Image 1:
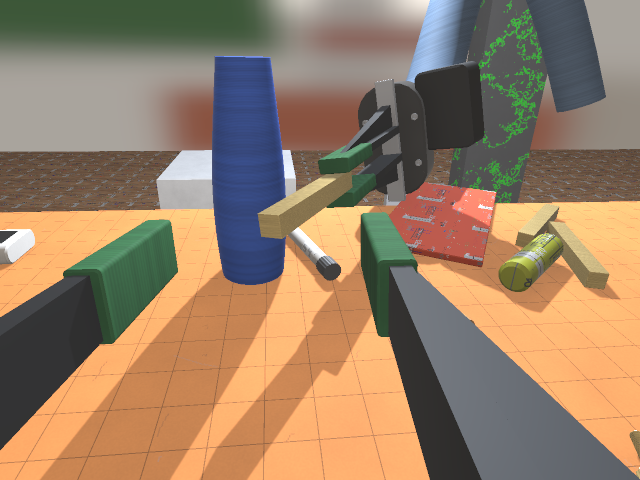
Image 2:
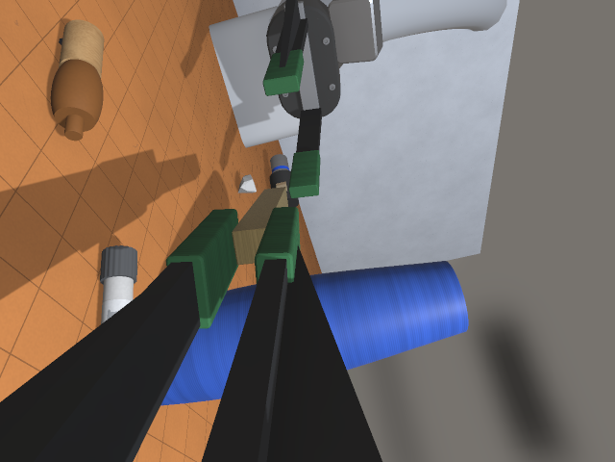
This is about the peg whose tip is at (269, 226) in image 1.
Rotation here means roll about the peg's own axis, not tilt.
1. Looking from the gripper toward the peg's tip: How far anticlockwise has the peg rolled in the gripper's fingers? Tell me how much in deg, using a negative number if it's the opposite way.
4.8
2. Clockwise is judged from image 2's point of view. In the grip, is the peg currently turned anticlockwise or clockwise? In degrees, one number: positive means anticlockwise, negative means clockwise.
4.8
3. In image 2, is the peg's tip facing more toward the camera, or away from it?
Away
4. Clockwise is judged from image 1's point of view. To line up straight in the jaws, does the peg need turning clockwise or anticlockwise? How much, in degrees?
Anticlockwise, 4.8 deg
